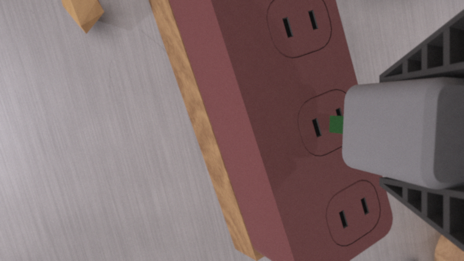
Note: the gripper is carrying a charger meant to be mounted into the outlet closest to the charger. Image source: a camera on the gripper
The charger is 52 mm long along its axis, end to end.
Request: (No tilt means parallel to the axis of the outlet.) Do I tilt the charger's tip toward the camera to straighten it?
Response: Yes.
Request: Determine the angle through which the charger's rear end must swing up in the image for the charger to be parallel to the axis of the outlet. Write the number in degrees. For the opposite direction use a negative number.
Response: 3
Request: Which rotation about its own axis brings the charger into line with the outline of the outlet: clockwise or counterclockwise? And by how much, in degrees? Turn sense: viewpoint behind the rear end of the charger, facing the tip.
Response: Counterclockwise, 20°
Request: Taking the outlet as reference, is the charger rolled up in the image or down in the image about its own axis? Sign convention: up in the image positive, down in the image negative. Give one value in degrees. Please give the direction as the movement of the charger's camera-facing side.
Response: 20
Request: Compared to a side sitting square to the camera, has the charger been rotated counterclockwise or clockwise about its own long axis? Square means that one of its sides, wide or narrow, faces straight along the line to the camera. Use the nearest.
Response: Counterclockwise
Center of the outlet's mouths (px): (328, 122)
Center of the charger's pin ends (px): (344, 124)
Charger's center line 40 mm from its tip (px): (433, 131)
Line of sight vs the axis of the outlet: 41°
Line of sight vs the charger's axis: 36°
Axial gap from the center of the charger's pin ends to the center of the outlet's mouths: 0.89 cm
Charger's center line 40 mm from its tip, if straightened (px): (446, 123)
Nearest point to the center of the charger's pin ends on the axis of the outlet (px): (344, 122)
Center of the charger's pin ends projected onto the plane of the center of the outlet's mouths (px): (329, 124)
